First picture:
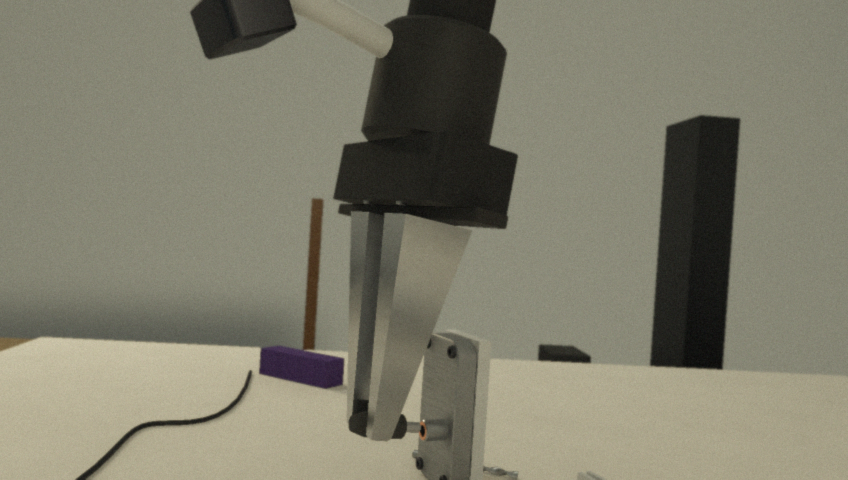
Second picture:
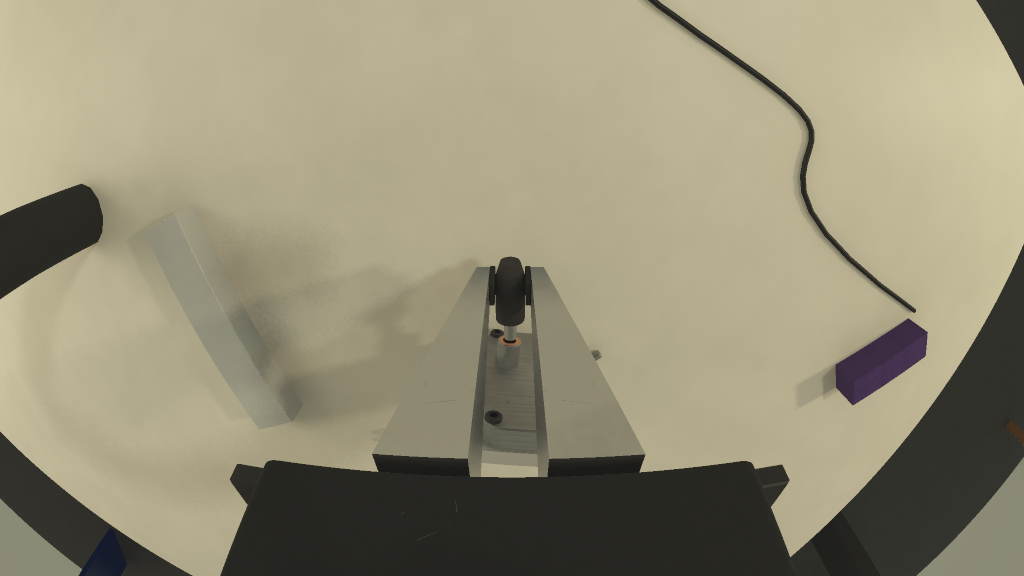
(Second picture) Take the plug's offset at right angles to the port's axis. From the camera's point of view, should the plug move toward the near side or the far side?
Toward the far side.
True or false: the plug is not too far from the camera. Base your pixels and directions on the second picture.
True
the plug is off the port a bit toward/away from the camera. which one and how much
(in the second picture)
toward, 1.7 mm
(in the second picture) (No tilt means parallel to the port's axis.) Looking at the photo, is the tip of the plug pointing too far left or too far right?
It's pointing too far right.
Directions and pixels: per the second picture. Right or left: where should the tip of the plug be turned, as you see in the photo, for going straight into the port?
left
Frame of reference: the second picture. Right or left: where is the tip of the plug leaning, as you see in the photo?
right
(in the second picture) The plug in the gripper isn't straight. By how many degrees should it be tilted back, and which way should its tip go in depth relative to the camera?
8.8°, tip toward the camera
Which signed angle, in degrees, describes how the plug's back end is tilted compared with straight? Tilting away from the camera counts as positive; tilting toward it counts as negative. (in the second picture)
-8.8°
